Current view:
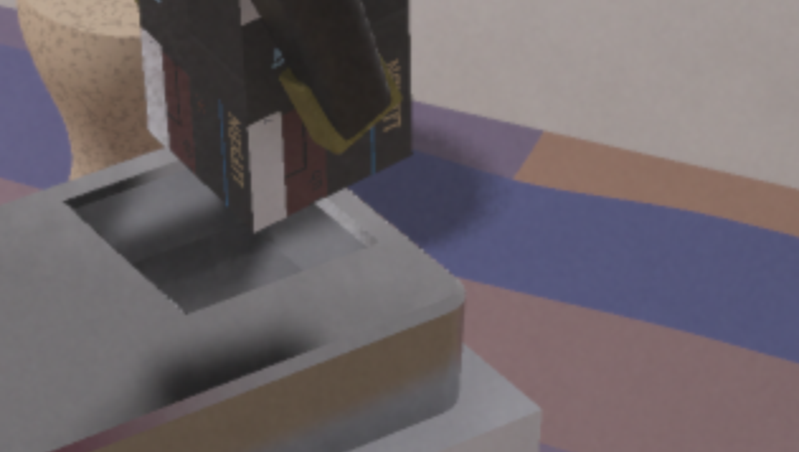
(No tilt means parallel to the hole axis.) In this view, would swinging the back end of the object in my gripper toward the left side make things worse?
Yes
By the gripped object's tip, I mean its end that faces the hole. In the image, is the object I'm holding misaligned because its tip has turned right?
Yes
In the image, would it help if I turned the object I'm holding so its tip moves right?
No
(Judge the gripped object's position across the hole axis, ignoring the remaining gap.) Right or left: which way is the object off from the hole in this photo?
It's off to the right.
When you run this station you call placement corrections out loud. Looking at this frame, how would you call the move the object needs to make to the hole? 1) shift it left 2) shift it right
1
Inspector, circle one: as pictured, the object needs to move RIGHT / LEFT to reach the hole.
Left
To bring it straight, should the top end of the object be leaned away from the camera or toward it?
Lean it 7.6 degrees away from the camera.
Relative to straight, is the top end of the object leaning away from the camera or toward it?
It leans 7.6 degrees toward the camera.
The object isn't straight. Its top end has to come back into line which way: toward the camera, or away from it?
away
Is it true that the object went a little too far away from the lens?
No
